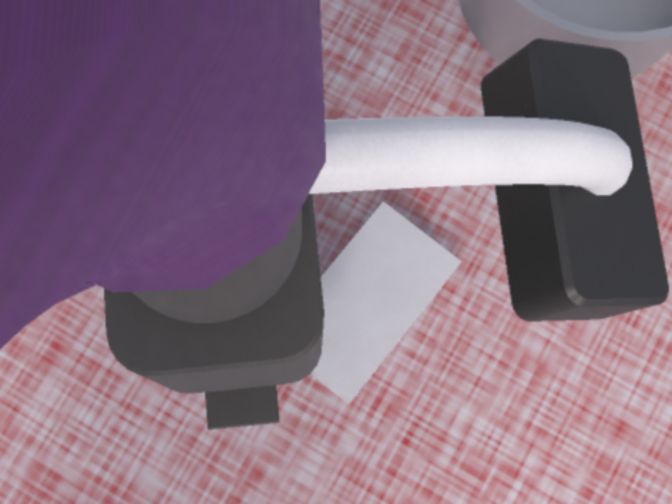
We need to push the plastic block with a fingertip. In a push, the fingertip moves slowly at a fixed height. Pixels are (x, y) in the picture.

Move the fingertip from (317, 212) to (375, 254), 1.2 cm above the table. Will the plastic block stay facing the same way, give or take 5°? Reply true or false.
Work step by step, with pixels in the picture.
In the picture, it goes mostly right.
The center of mass is at (365, 304).
The push's line passes above the center of mass.
Pushing right, above the center of mass, turns it clockwise.
Answer: false
